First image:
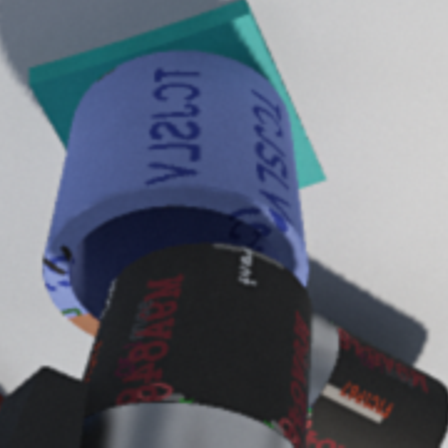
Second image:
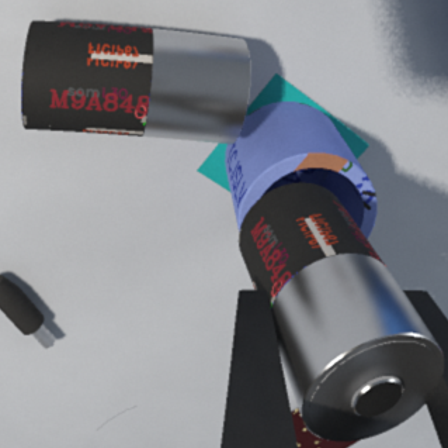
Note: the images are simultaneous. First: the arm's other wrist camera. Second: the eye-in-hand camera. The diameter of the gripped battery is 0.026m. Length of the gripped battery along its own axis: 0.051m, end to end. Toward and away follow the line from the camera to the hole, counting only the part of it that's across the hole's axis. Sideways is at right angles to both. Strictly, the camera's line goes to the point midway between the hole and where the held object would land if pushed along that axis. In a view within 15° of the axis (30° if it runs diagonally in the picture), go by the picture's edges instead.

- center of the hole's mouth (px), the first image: x=174, y=278
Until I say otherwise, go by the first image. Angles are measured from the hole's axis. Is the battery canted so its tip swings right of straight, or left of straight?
Right
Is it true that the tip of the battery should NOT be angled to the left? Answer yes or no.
no
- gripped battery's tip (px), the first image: x=209, y=312
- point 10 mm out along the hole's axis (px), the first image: x=171, y=331
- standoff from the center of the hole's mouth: 4.6 mm
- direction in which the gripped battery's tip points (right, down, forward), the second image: [-0.10, -0.57, 0.82]
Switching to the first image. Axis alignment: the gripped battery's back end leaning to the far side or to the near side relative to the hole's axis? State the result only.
near side
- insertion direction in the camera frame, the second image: [0.00, -0.59, 0.81]
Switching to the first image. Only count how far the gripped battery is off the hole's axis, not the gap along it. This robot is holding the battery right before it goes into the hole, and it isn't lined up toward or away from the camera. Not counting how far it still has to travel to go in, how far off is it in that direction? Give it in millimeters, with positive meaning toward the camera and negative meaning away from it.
-2.0 mm
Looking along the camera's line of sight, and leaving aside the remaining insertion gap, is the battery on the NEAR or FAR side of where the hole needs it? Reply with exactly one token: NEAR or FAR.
FAR
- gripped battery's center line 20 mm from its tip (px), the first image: x=189, y=422
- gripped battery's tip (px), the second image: x=292, y=232
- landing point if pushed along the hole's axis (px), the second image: x=289, y=221
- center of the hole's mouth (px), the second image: x=309, y=219
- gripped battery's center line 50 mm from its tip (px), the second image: x=376, y=394
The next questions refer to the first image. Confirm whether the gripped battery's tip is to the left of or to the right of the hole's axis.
right
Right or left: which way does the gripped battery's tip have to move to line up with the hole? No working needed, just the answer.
left
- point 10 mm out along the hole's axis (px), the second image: x=318, y=242
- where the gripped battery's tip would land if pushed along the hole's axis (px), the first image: x=209, y=288
